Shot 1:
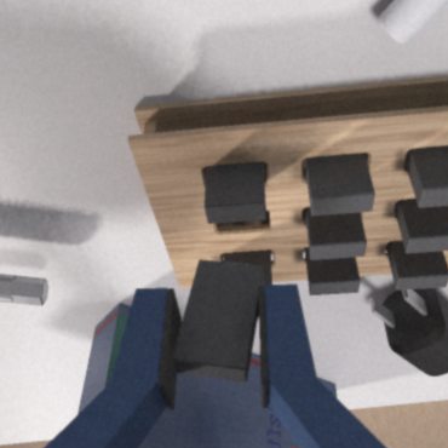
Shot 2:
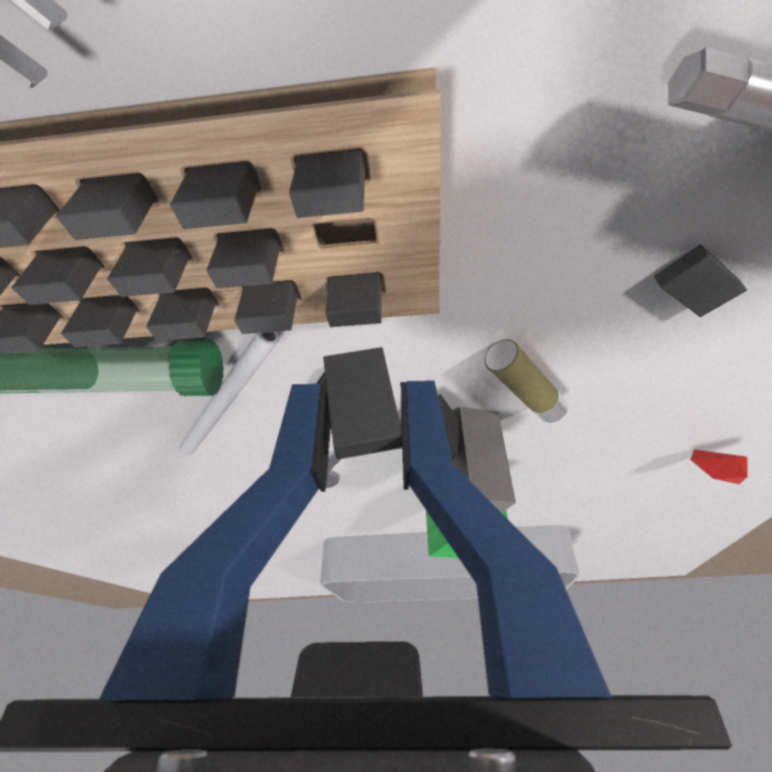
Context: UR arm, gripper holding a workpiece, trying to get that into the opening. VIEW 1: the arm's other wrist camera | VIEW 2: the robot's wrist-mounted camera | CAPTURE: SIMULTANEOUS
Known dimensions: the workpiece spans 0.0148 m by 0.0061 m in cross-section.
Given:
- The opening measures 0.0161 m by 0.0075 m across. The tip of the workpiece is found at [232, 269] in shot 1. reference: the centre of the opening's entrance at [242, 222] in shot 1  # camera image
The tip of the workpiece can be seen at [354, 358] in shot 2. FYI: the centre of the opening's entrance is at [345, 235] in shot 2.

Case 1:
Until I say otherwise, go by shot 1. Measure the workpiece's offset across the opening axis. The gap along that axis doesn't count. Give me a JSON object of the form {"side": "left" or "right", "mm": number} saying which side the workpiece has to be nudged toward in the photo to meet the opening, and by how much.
{"side": "right", "mm": 3}
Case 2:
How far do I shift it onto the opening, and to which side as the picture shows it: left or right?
3 mm to the right
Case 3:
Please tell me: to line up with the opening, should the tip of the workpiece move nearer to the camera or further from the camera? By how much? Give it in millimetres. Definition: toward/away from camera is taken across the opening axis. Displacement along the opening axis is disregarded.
15 mm further
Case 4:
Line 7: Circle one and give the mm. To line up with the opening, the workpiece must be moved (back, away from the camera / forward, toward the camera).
Back, away from the camera, 15 mm
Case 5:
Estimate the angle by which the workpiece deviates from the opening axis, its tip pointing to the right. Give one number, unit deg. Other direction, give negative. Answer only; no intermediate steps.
10
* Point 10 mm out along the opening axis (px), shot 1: [242, 248]
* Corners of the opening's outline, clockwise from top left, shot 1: [212, 215], [269, 211], [271, 229], [216, 233]
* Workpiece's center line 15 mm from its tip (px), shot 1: [219, 326]
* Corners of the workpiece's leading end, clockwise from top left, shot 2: [322, 355], [382, 345], [383, 361], [326, 370]
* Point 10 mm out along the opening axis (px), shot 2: [342, 259]
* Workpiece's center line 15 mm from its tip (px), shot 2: [362, 407]
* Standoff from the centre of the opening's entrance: 29 mm
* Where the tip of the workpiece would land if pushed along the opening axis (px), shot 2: [357, 280]
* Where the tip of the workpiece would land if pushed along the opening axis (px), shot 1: [232, 182]
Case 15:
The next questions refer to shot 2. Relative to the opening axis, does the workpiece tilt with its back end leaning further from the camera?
No
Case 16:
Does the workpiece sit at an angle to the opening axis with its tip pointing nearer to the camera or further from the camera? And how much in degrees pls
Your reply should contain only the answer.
2° further
